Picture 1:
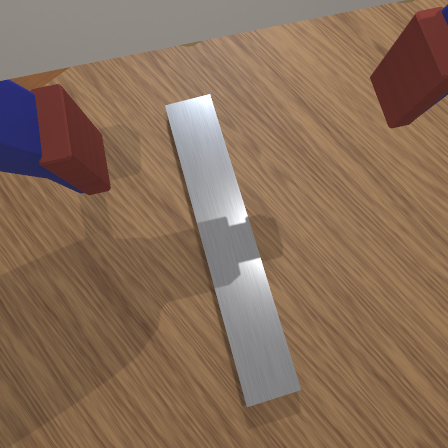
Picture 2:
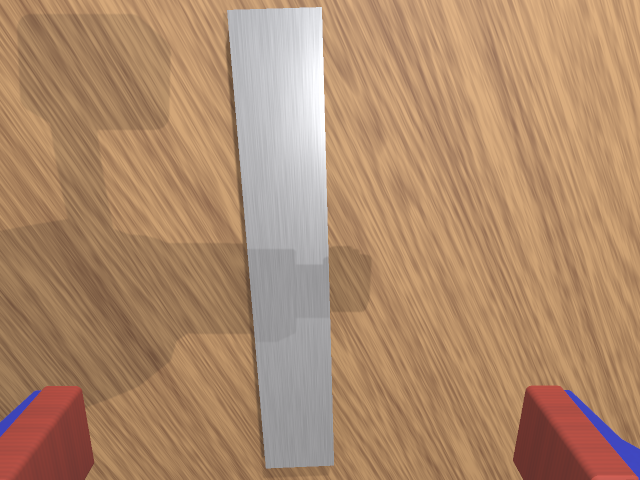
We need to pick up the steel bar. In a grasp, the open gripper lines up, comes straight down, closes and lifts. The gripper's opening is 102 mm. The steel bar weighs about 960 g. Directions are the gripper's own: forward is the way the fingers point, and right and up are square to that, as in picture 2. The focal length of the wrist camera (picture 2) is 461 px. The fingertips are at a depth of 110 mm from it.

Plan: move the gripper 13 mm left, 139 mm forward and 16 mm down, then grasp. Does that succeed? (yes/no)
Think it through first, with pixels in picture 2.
Open fingertips: (186, 269) and (377, 270)
Their height above the table: 3 mm
Way in: clear.
The fingers overlap it by 9 mm from their tips.
Width at the pads: 41 mm
Once gripped, the pads press on it head-on.
Weight: about 960 g
Center of mass: (289, 270), 2 mm horizontally from the middle of where it's gripped
The pads can hold that.
Answer: yes
